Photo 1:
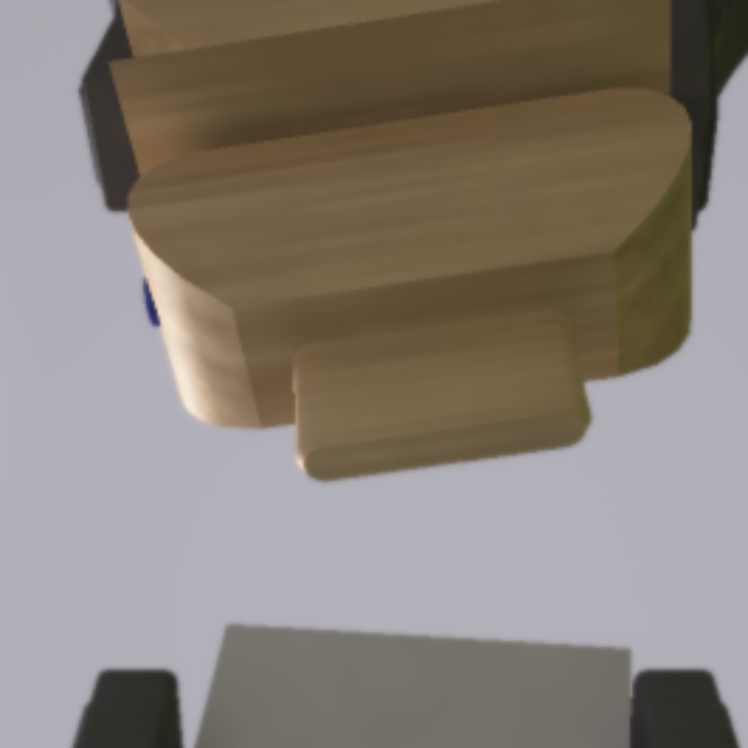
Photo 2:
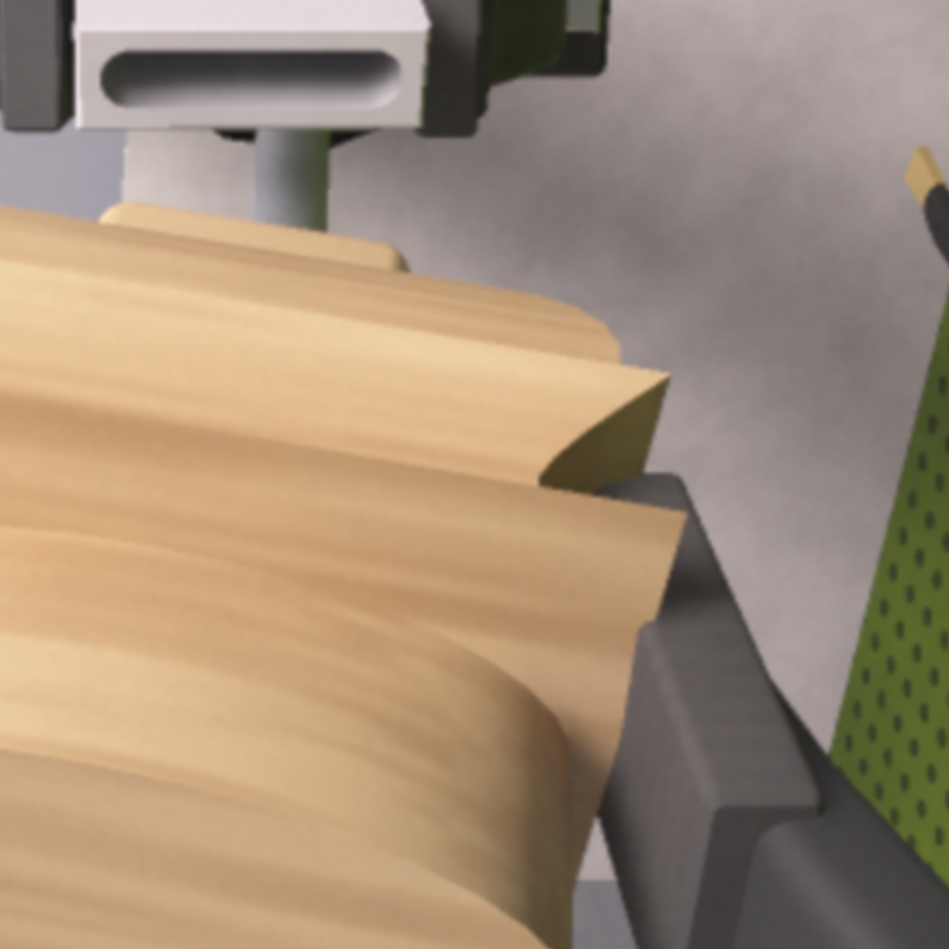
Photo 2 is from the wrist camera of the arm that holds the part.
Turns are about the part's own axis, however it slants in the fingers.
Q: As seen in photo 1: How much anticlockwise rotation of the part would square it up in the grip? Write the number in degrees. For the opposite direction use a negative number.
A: -5.6

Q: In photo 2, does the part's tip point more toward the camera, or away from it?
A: away
